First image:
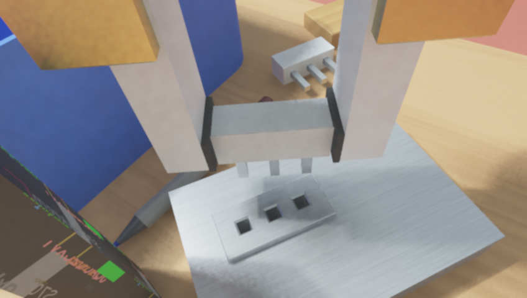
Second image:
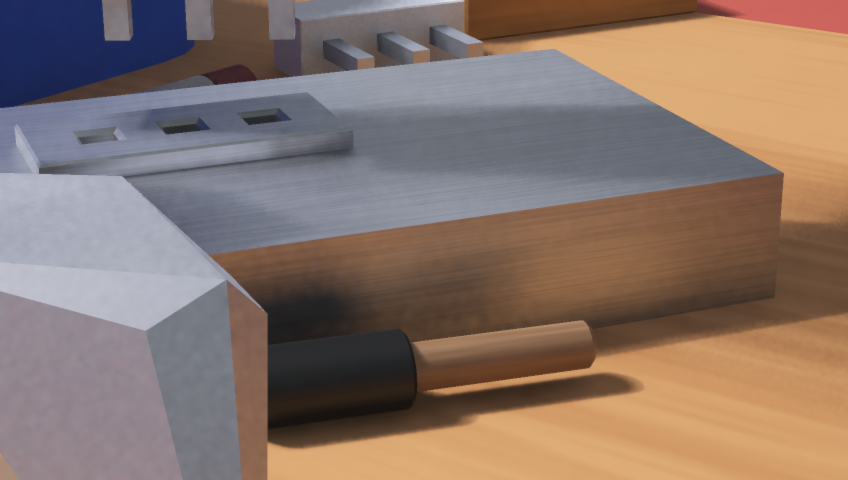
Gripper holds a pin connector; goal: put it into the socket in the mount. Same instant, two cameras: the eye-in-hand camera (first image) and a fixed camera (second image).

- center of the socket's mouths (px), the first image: (273, 213)
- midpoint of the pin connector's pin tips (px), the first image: (274, 171)
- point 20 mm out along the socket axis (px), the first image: (270, 185)
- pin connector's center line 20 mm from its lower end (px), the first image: (272, 138)
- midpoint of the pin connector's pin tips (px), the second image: (200, 36)
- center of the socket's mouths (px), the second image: (182, 125)
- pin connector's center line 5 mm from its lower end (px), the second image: (199, 3)
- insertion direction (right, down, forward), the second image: [0.00, 0.93, 0.36]
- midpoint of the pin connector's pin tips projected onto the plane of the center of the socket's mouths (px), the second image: (204, 100)
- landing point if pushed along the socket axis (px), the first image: (275, 185)

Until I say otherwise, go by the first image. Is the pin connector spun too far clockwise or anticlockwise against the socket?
clockwise

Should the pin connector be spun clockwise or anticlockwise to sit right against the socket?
anticlockwise

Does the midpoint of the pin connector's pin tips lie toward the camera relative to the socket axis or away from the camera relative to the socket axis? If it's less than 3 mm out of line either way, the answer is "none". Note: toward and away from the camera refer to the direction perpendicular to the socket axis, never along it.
away

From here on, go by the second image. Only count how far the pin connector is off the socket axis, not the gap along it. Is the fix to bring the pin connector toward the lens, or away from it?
Toward the lens, 12.1 mm.

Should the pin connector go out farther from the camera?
No
